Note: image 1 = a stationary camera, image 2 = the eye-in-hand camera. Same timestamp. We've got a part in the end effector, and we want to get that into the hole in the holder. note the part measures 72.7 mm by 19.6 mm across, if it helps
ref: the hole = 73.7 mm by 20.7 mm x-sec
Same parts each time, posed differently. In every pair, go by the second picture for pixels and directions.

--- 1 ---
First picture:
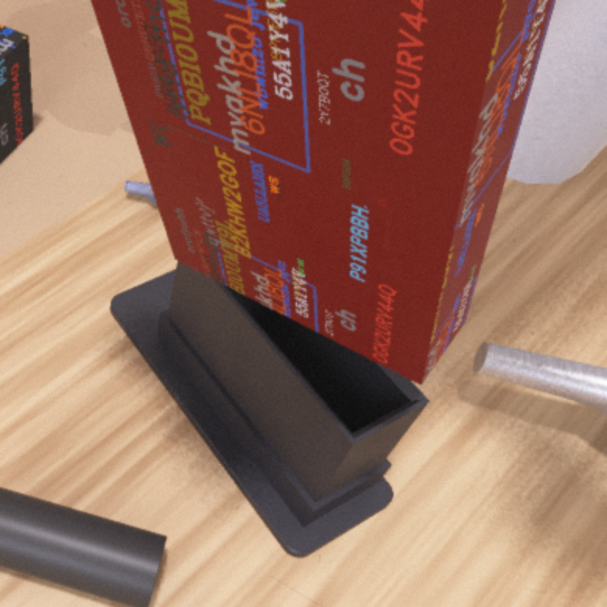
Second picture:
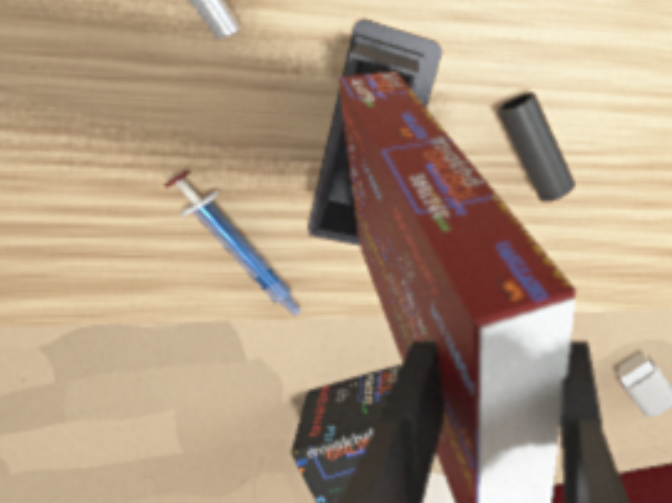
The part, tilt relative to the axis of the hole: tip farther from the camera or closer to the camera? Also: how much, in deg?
Closer, 4°
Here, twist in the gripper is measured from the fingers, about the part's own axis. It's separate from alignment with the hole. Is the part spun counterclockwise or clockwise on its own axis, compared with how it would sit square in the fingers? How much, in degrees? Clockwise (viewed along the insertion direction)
Clockwise, 4°
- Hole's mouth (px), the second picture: (361, 157)
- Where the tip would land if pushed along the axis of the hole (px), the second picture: (379, 150)

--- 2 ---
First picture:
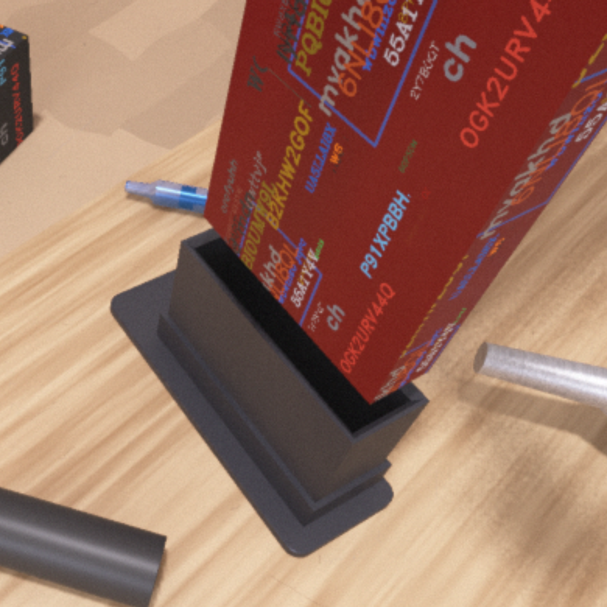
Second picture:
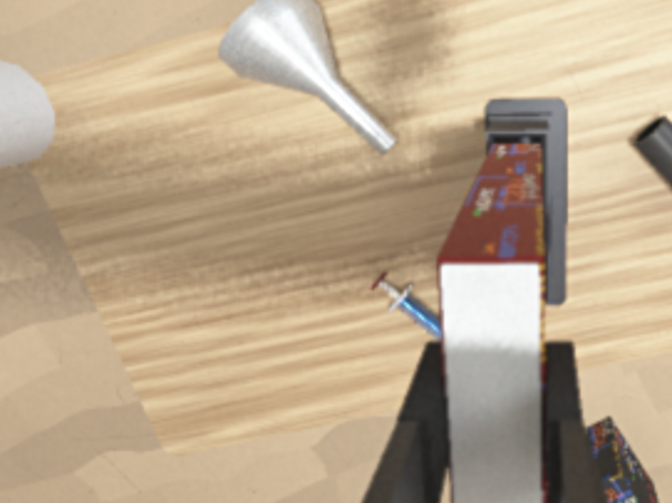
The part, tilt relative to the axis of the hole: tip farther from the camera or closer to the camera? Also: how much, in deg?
0°
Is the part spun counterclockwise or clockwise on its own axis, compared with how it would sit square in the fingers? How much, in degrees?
0°
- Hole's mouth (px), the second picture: (519, 221)
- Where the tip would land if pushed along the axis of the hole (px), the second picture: (519, 221)
